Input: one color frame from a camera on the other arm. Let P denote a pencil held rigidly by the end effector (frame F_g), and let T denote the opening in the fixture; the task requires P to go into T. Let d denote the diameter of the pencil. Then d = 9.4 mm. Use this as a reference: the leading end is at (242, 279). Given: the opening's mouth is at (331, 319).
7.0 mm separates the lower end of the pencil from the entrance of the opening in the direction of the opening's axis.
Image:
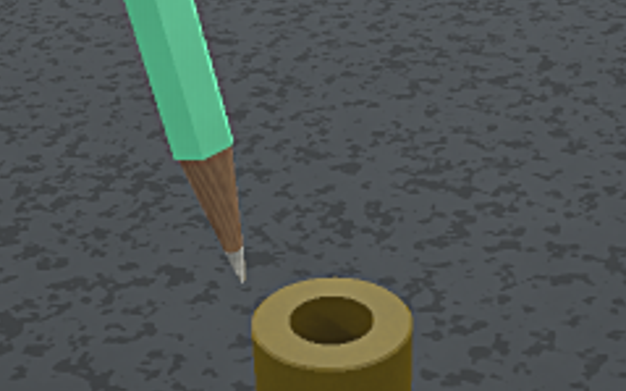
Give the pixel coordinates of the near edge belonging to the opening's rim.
(334, 344)
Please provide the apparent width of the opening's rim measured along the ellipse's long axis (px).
85 px
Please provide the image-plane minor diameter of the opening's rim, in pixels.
49 px
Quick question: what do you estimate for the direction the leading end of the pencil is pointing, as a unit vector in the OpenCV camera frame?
[0.26, 0.84, 0.47]
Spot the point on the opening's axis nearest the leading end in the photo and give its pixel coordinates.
(330, 280)
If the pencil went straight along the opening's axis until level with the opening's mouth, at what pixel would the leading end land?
(246, 318)
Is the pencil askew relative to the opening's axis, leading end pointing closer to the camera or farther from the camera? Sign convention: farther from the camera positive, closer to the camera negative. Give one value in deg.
-3
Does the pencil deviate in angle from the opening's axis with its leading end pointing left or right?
Right
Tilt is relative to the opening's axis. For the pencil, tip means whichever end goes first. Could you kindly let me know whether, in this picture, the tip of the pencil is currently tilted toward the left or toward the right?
The tip is tilted toward the right.
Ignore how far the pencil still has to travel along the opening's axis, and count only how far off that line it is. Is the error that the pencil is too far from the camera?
Yes
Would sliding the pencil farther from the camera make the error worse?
Yes
